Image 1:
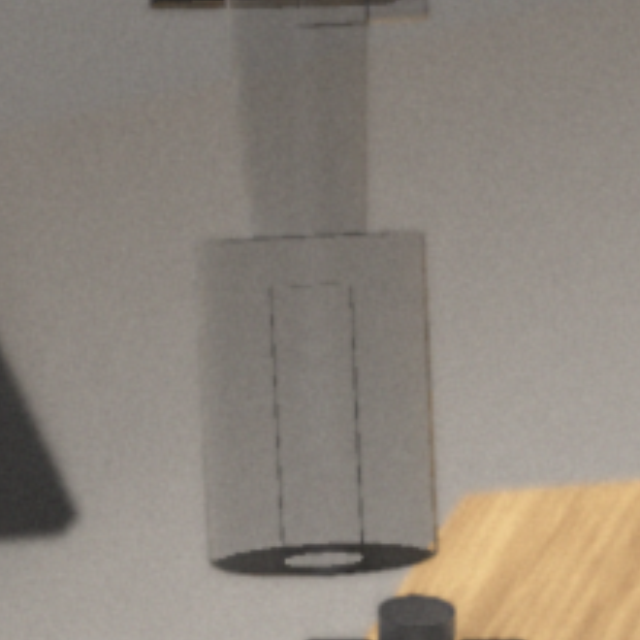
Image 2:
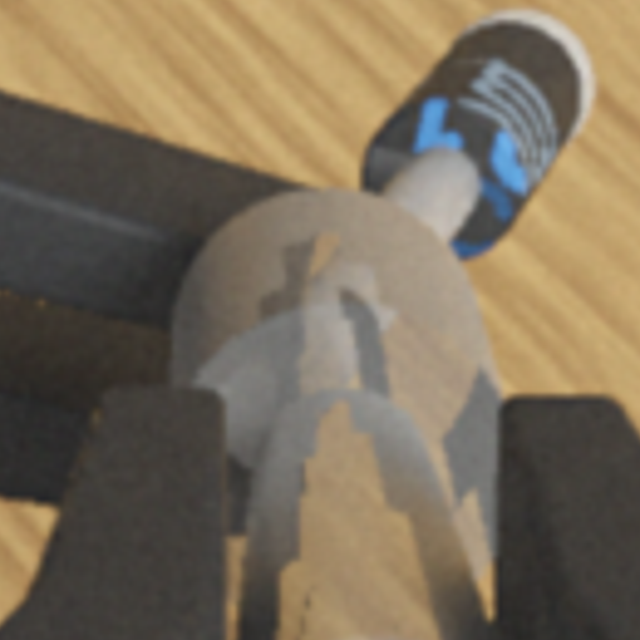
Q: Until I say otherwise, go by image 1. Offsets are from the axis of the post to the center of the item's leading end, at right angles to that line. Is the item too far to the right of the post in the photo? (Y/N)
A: N

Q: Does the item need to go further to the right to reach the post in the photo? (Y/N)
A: Y

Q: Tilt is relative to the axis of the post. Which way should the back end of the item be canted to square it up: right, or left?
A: It should be canted right.

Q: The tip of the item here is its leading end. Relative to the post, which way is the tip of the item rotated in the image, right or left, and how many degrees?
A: Right, 3.0 degrees

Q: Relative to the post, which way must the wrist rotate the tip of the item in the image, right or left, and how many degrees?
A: Left, 3.0 degrees

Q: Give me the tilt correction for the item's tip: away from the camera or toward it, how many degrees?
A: Away from the camera, 13.4°

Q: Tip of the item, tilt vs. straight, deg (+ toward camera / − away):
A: 13.4°

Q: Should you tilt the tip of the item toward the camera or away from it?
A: away

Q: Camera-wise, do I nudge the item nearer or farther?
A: nearer

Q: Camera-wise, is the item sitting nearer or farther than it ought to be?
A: farther
